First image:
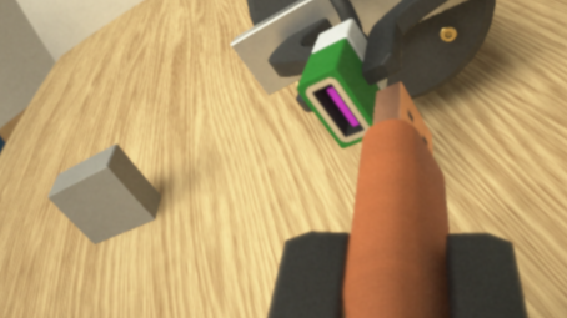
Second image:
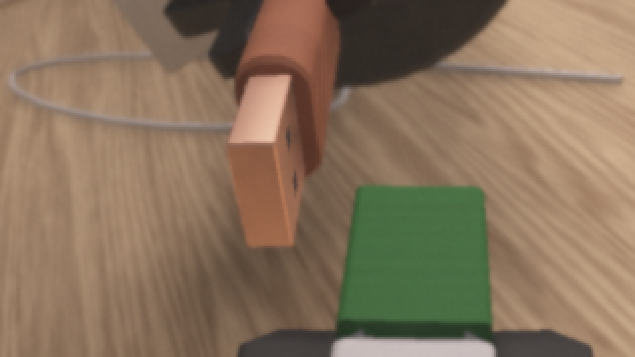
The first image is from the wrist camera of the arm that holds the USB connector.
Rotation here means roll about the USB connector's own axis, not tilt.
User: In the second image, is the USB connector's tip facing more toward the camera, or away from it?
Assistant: Toward
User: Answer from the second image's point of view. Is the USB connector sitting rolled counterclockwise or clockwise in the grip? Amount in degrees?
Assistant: Clockwise, 27 deg
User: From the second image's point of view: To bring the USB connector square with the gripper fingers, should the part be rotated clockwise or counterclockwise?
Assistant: Counterclockwise
